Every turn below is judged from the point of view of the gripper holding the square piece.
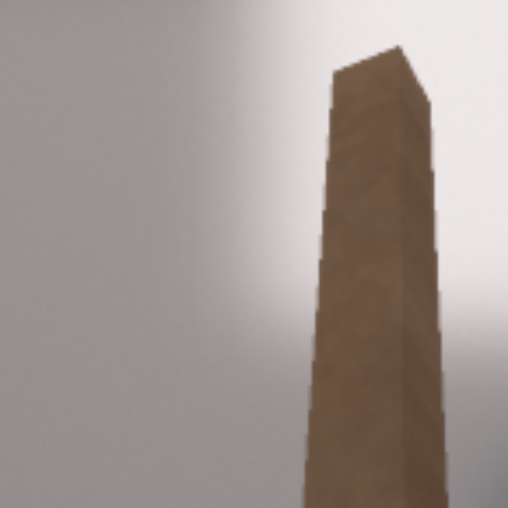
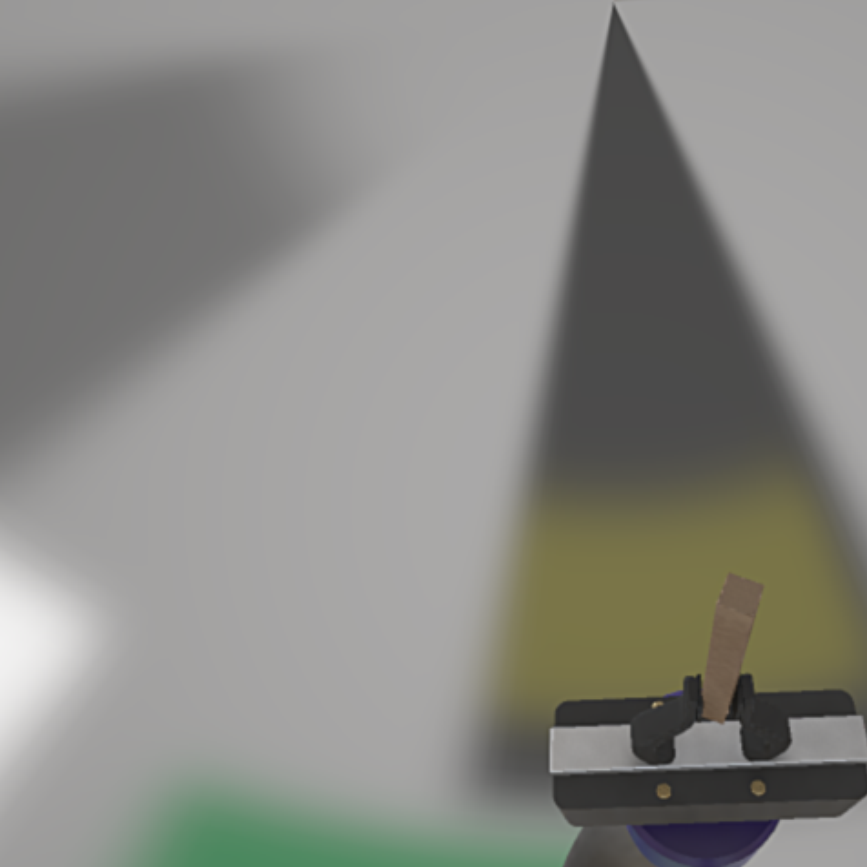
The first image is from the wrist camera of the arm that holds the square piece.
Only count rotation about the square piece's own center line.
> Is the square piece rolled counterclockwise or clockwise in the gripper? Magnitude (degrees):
Counterclockwise, 25°
